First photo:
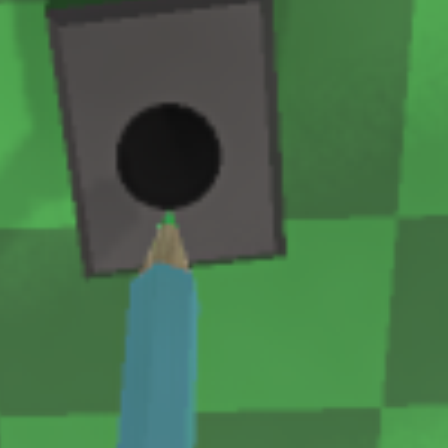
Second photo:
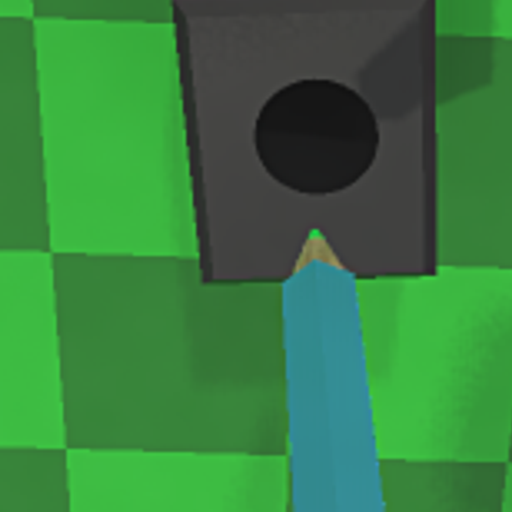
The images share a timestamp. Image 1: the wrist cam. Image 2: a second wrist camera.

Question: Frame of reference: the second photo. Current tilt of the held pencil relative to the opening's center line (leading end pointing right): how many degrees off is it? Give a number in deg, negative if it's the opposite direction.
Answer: -2
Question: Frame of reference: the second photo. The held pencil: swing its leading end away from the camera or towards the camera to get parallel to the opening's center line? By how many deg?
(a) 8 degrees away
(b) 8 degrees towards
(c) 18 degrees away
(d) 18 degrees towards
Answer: b
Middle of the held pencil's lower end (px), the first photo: (169, 215)
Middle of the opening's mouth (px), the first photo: (168, 157)
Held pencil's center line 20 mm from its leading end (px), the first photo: (164, 307)
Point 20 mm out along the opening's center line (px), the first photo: (168, 218)
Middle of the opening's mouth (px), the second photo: (316, 137)
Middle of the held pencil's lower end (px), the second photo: (314, 232)
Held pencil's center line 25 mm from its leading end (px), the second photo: (323, 332)
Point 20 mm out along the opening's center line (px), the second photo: (315, 228)
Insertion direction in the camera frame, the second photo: [-0.02, -0.71, 0.70]
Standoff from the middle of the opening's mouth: 20.1 mm
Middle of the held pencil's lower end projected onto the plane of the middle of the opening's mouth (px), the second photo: (315, 141)
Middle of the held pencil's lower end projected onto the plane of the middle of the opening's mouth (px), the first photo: (169, 154)
